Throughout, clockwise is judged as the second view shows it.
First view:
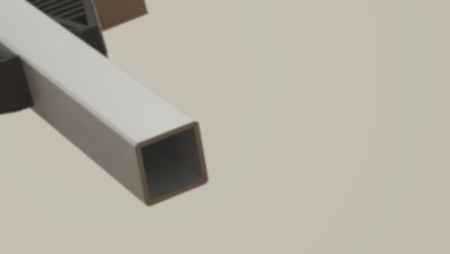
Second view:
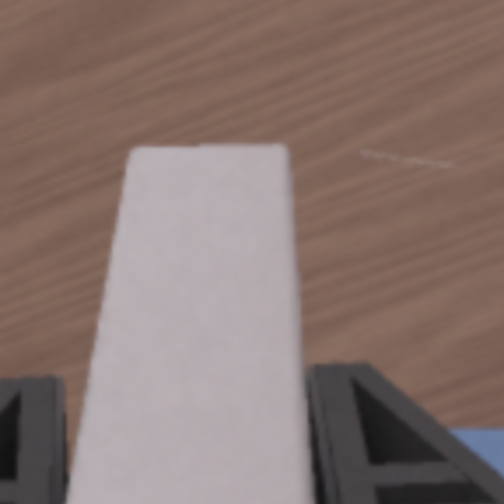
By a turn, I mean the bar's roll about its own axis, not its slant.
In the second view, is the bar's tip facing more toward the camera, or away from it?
Away

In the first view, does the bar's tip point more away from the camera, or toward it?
Toward
